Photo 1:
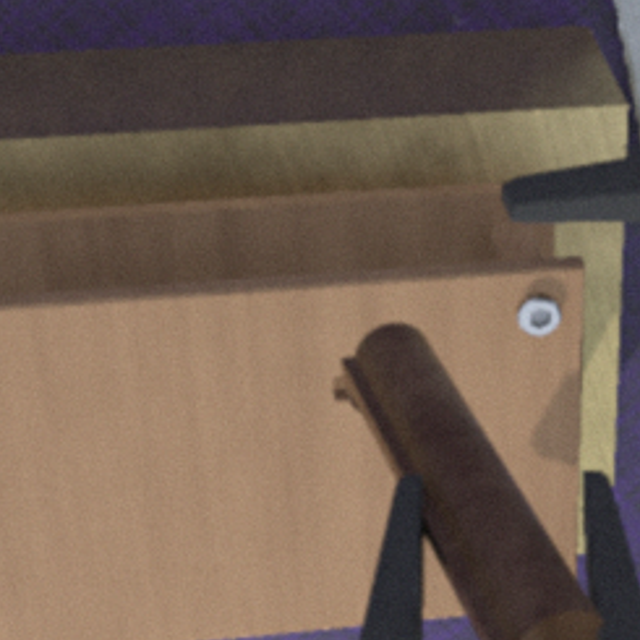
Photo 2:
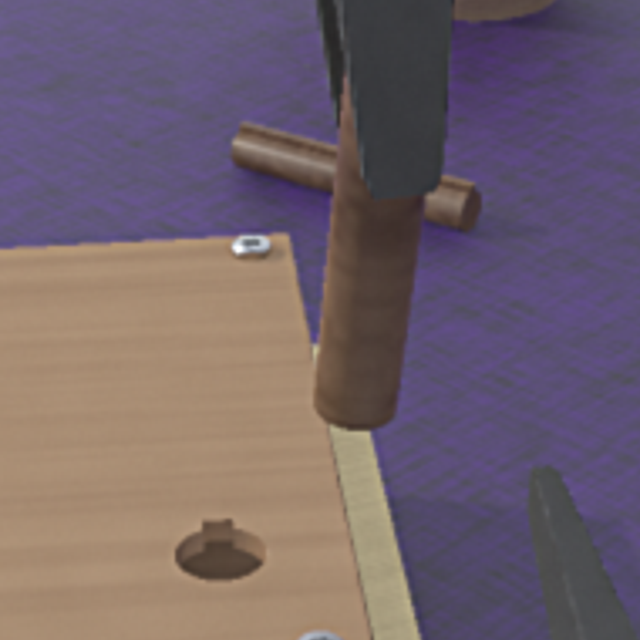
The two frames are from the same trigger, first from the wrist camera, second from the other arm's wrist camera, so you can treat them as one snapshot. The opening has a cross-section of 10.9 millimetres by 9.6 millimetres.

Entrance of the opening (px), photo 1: (385, 385)
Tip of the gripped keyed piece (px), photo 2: (355, 403)
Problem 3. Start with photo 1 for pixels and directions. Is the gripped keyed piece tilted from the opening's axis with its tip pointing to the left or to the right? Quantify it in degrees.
Left, 10°
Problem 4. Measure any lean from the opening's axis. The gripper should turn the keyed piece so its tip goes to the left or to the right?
So the tip goes to the right.
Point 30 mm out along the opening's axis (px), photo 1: (413, 536)
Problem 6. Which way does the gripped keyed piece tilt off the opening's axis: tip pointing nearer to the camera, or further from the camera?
Further
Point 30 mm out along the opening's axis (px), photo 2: (210, 294)
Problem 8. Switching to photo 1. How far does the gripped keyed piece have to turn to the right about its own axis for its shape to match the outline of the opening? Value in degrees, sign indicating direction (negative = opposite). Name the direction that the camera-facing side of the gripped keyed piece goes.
1
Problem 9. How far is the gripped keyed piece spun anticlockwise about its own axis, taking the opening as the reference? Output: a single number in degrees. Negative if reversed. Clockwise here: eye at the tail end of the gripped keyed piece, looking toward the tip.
1
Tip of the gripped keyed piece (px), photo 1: (392, 358)
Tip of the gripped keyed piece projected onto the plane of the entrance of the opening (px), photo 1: (377, 281)
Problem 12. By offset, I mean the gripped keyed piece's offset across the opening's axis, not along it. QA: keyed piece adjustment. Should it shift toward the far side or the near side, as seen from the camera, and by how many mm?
Far side, 13.8 mm
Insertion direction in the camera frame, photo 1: [-0.18, -0.58, 0.80]
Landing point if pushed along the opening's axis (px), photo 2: (354, 543)
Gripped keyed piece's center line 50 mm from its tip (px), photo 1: (543, 619)
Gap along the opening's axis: 1.68 cm
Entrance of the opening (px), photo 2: (220, 553)
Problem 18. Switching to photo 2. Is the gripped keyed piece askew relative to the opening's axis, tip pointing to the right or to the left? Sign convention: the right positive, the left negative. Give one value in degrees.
-4
